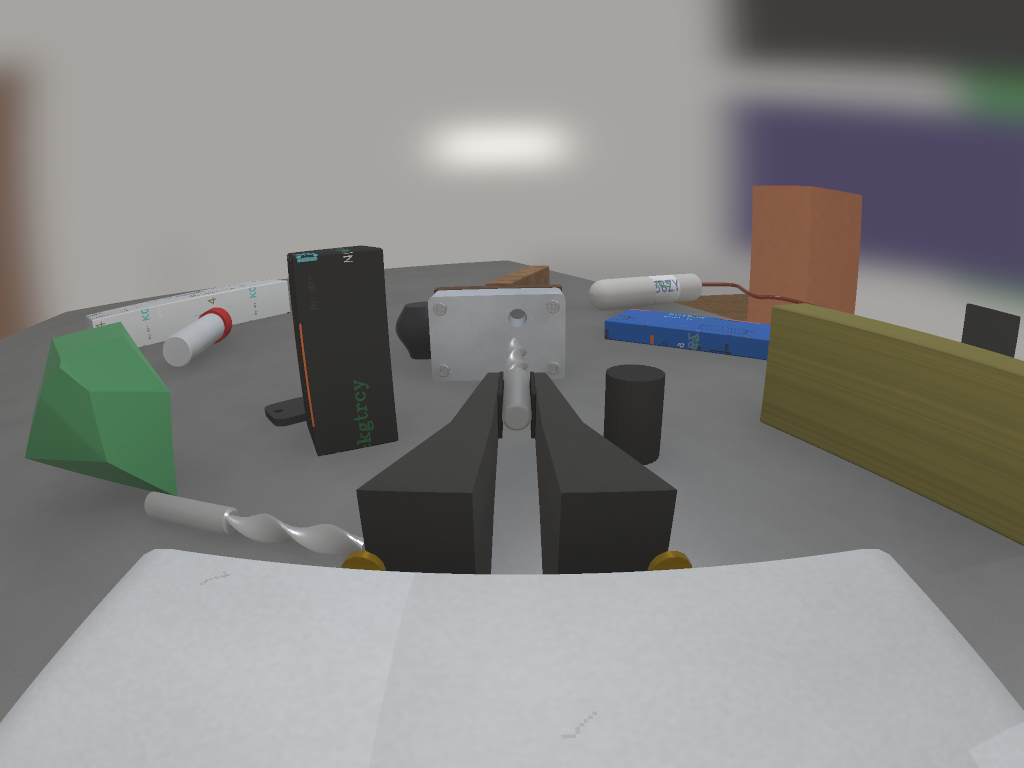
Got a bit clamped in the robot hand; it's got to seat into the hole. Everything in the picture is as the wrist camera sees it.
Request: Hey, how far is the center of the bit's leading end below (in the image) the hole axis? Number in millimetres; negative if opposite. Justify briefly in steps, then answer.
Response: Leading end at [516, 347], hole at [517, 317]
Gap along the axis ≈ 38.7 mm
Pushed straight in, it lands at [516, 326]
Its miss has a component of 8.5 px toward the bottom of the picture
Scale that way ≈ 2.17 px/mm
Offset = 8.5 / 2.17 = 3.9 mm
So: +3.9

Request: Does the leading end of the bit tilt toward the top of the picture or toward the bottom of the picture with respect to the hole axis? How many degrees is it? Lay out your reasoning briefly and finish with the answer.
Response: Leading end at [516, 347]
50 mm back along its center line: [516, 388]
If it were straight, that would be at [516, 388]
The difference has a component of 0.0 px toward the top of the picture
At about 3.21 px/mm, that's 0.0 / 3.21 = 0.0 mm
Its rear end leans asin(0.0 / 50) = 0° that way
So: 0°
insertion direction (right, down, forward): [0.00, -0.31, 0.95]
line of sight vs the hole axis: 11°
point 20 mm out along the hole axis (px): [517, 327]
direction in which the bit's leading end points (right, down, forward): [0.00, -0.31, 0.95]
